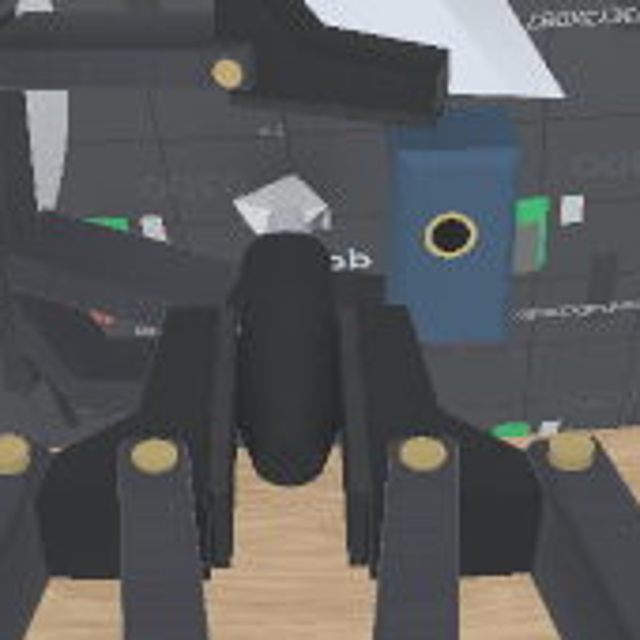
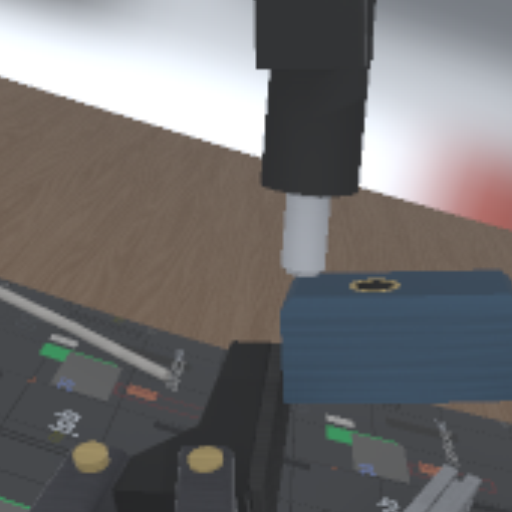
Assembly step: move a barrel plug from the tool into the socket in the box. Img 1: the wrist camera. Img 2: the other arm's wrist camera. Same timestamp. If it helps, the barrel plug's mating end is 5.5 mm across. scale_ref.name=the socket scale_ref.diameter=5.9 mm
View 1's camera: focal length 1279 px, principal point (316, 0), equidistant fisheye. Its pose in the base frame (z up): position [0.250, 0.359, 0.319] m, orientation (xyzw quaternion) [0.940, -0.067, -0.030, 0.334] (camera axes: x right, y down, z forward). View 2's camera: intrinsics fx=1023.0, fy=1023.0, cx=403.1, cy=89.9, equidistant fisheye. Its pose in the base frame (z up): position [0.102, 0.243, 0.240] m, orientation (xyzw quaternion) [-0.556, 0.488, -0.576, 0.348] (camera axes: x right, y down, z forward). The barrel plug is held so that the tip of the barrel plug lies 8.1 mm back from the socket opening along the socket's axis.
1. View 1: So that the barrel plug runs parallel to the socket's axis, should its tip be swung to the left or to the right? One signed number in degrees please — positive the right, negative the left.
-1
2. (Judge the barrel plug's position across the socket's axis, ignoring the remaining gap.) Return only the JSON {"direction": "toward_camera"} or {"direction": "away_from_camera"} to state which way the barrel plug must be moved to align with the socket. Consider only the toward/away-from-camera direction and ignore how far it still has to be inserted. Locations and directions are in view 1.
{"direction": "away_from_camera"}
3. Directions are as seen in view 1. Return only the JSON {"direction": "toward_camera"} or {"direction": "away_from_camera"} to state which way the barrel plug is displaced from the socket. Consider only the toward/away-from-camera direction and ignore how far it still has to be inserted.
{"direction": "toward_camera"}
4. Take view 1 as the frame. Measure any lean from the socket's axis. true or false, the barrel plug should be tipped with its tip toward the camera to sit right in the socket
false
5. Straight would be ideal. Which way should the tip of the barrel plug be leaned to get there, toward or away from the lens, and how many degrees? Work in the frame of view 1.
Away from the lens, 6°
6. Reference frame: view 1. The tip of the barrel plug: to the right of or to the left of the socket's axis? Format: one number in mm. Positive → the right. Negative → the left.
-23
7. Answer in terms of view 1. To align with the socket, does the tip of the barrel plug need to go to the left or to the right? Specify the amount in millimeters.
23 mm right
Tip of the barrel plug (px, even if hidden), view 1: (286, 217)
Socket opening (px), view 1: (450, 235)
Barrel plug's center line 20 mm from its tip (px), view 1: (287, 311)
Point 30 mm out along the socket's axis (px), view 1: (477, 355)
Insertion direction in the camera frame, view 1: [-0.02, -0.36, 0.93]
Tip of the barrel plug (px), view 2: (302, 272)
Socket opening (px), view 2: (374, 285)
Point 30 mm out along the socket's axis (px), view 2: (371, 85)
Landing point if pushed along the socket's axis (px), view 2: (304, 333)
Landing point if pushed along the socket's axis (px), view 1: (286, 189)
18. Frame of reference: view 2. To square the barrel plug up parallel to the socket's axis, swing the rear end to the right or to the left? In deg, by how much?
6° left
